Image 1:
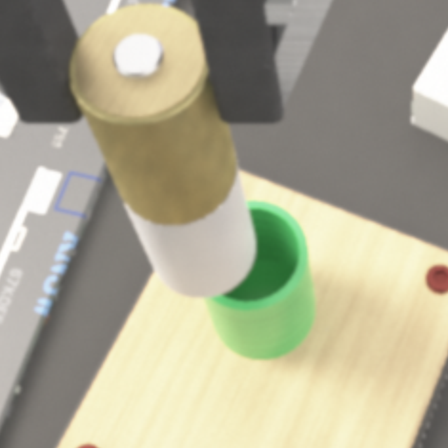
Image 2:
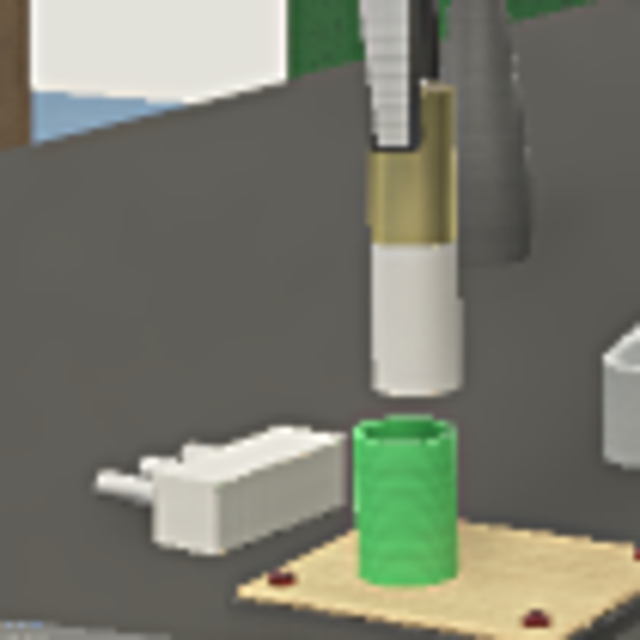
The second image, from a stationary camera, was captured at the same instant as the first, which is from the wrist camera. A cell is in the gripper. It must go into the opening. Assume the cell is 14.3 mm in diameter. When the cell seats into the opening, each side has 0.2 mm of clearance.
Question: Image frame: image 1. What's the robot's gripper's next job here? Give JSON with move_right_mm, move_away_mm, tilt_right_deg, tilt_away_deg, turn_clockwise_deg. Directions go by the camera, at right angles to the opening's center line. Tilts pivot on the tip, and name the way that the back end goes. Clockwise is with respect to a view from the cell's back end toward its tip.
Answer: {"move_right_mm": 6.0, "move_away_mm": 1.1, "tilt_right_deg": 0, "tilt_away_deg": 0, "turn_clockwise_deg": 0}
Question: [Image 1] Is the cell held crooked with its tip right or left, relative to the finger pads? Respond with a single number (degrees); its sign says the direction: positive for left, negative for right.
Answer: 0
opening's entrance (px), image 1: (249, 253)
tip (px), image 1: (204, 249)
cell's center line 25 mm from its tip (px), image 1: (177, 170)
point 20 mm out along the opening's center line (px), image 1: (235, 196)
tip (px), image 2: (417, 387)
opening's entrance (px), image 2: (404, 430)
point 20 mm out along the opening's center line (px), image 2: (402, 312)
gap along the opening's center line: 8.8 mm
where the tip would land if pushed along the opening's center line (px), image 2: (418, 439)
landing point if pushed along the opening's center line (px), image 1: (212, 272)
